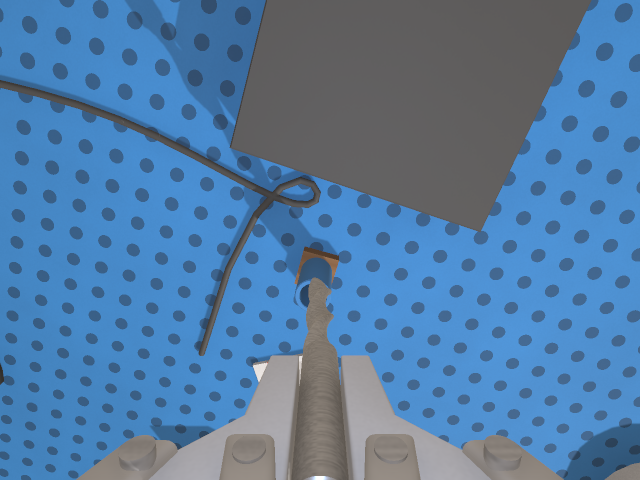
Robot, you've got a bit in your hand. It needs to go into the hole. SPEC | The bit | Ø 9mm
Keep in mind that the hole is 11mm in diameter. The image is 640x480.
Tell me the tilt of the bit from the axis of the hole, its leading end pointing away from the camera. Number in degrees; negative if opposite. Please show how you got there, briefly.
Leading end at (320, 286)
50 mm back along its center line: (320, 350)
If it were straight, that would be at (311, 362)
The difference has a component of 12.8 px toward the camera
At about 3.24 px/mm, that's 12.8 / 3.24 = 4.0 mm
Its back end leans asin(4.0 / 50) = 5° that way, so its leading end points away from the camera
So: 5

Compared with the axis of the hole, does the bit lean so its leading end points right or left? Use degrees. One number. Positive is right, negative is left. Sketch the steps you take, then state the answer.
Leading end at (320, 286)
50 mm back along its center line: (320, 350)
If it were straight, that would be at (311, 362)
The difference has a component of 7.0 px right
At about 3.75 px/mm, that's 7.0 / 3.75 = 1.9 mm
Its back end leans asin(1.9 / 50) = 2° that way, so its leading end points left
So: -2

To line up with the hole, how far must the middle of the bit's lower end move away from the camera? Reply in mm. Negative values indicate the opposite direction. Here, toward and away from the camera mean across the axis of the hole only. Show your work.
Leading end at (320, 286), hole at (312, 296)
Gap along the axis ≈ 0.4 mm
Pushed straight in, it lands at (320, 285)
Its miss has a component of 11.6 px toward the camera
Scale that way ≈ 2.28 px/mm
Offset = 11.6 / 2.28 = 5.1 mm
So: 5.1
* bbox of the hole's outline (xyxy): [299, 284, 326, 308]
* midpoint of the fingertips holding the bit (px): (319, 385)
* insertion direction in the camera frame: [0.05, -0.29, 0.96]
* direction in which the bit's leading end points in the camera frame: [0.00, -0.22, 0.98]
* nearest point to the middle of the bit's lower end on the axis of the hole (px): (312, 296)
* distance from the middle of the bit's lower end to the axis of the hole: 5.6 mm
